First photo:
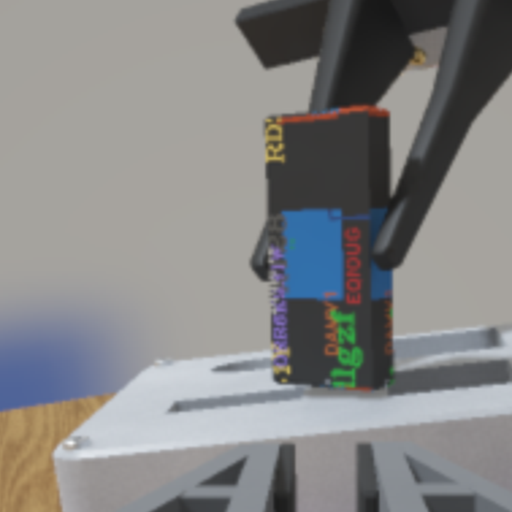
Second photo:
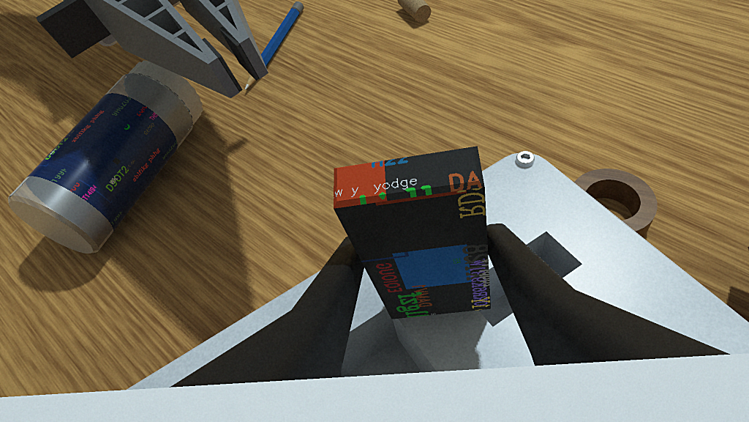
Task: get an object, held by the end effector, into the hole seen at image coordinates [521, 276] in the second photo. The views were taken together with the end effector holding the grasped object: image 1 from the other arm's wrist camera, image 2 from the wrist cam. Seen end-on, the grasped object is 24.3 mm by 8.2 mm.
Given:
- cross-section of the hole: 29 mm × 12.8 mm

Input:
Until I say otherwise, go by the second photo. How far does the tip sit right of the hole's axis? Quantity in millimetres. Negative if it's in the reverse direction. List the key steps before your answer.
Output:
Tip at (439, 299), hole at (521, 276)
Gap along the axis ≈ 2.1 mm
Pushed straight in, it lands at (439, 303)
Its miss has a component of 80.6 px left
Scale that way ≈ 4.02 px/mm
Offset = 80.6 / 4.02 = 20.0 mm
Answer: -20.0
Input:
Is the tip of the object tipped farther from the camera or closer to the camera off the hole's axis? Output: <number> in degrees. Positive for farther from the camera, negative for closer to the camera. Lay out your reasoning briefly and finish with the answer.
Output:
Tip at (439, 299)
50 mm back along its center line: (408, 189)
If it were straight, that would be at (424, 167)
The difference has a component of 20.7 px closer to the camera
At about 4.55 px/mm, that's 20.7 / 4.55 = 4.5 mm
Its back end leans asin(4.5 / 50) = 5° that way, so its tip points farther from the camera
Answer: 5
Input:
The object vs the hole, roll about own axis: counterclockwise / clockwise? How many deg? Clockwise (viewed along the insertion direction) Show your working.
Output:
Across its tip, its midline runs from (394, 304) to (485, 294)
Matched to the hole, that would run from (402, 326) to (475, 273)
So it's rolled about 31° clockwise
Answer: 31° clockwise
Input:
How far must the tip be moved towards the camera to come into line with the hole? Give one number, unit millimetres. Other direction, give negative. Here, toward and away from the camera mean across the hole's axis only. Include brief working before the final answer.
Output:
The second photo: tip at (439, 299), hole at (521, 276)
The first photo: tip at (332, 385), hole at (236, 400)
Let g be the gap along the axis, d the offset away from the second photo's camera, and s the offset to the right in the second photo
s ≈ -20.1 mm
In the second photo it looks -9.2 mm out along the axis: 0.49 g + 0.86 d + 0.13 s = -9.2
In the first photo it looks 0.3 mm out along the axis: 0.98 g - 0.12 d + 0.14 s = 0.3
Solving: g = 2.1 mm, d = -8.9 mm
Answer: -8.9
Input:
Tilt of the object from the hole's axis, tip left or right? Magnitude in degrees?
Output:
3° right
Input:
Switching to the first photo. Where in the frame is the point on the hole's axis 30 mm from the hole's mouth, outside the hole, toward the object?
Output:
(216, 259)
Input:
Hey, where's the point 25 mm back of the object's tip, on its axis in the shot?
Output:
(329, 262)
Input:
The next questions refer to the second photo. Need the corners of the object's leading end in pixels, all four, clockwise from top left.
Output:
(393, 292), (483, 282), (487, 307), (395, 316)
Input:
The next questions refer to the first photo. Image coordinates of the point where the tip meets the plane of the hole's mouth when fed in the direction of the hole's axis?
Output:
(333, 395)
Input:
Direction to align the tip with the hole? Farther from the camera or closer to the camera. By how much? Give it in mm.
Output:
8.5 mm farther
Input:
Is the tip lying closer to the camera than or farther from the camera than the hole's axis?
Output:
closer
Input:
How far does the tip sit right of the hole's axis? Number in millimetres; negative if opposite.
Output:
20.3
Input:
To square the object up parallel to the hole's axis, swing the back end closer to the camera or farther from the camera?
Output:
closer
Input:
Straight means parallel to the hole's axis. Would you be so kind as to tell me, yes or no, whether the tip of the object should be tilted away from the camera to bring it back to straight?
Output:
Yes
